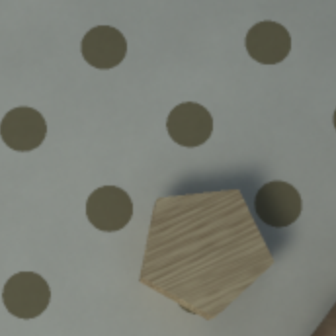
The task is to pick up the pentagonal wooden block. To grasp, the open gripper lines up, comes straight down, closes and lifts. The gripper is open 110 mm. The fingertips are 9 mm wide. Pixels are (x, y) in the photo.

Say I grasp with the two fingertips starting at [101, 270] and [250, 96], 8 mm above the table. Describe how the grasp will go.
A finger catches its edge, and pushes it aside.
